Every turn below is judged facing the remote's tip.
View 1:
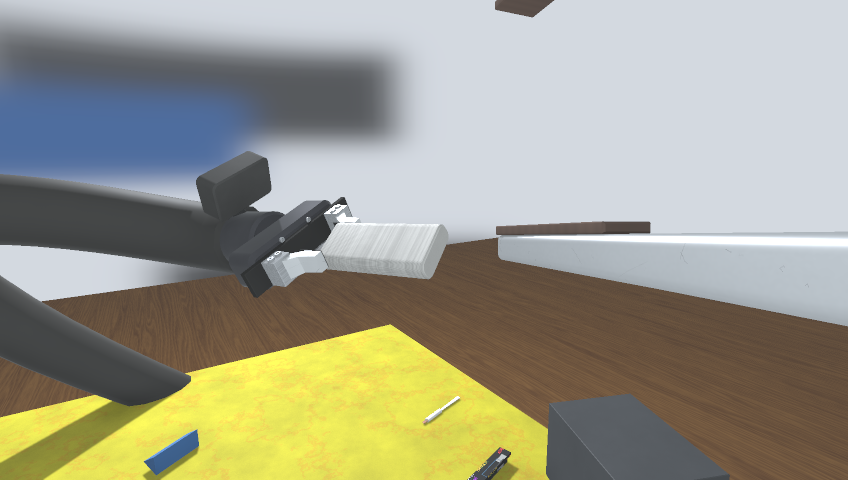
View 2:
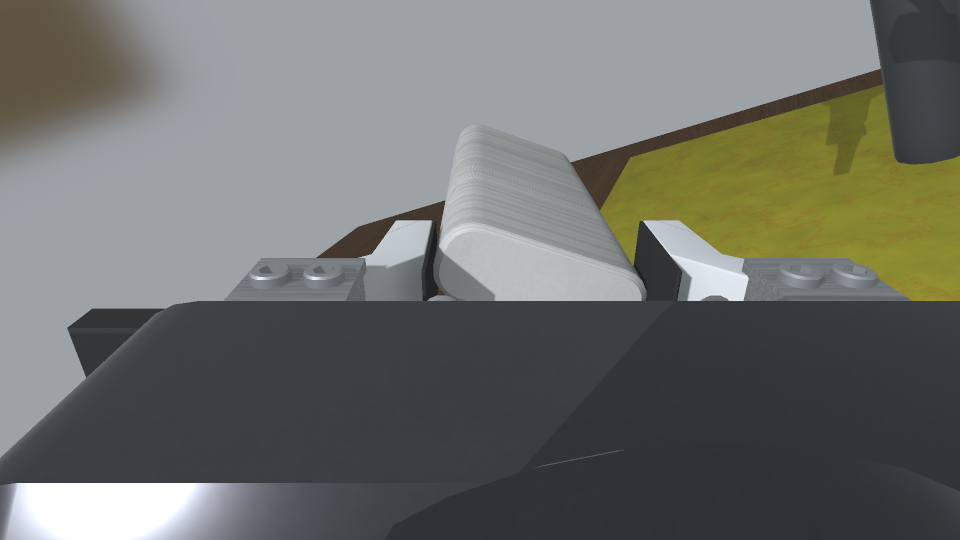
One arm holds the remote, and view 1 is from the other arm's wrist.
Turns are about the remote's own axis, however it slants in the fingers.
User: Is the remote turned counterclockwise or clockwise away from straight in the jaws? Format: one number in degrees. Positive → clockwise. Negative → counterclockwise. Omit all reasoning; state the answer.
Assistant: -19
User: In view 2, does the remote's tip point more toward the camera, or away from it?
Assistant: Away
